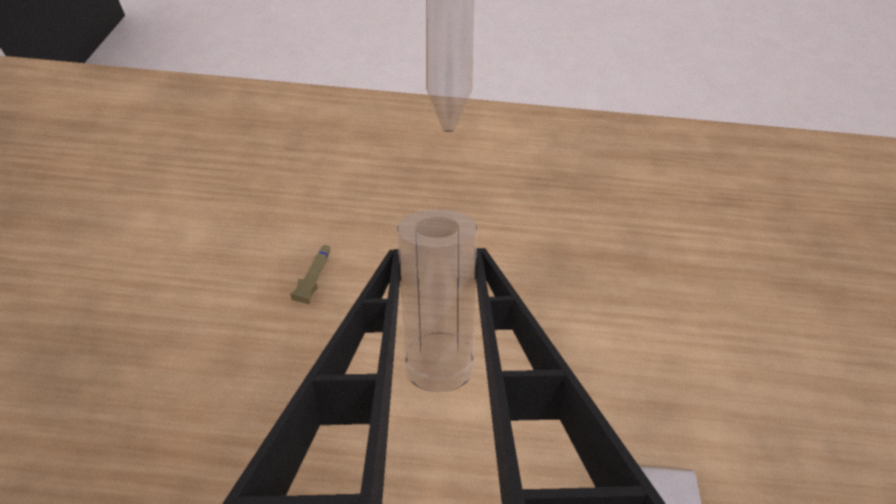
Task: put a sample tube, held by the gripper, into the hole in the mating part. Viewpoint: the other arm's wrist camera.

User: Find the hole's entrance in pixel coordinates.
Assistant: x=437, y=226
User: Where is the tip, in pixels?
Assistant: x=448, y=131
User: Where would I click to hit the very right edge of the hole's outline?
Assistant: x=459, y=226
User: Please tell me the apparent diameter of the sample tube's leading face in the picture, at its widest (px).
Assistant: 11 px
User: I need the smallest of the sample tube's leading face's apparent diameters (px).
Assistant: 2 px
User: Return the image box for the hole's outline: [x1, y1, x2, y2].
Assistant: [415, 216, 458, 237]
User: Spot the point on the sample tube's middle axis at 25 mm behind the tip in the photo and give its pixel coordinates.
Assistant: x=450, y=16
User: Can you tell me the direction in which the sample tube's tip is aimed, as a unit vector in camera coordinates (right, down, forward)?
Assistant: [-0.01, 0.94, 0.34]
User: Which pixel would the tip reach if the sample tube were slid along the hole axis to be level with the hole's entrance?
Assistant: x=449, y=232
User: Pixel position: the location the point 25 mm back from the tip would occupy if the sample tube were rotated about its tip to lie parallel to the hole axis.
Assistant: x=448, y=17
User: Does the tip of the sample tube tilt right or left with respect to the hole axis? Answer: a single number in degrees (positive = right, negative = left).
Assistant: -1
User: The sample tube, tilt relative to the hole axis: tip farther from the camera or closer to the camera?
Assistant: Closer
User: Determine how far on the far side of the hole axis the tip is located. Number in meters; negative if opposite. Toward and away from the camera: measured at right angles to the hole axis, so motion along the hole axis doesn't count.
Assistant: -0.0030
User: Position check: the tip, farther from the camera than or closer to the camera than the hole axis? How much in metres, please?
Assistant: Closer, 0.0030 m
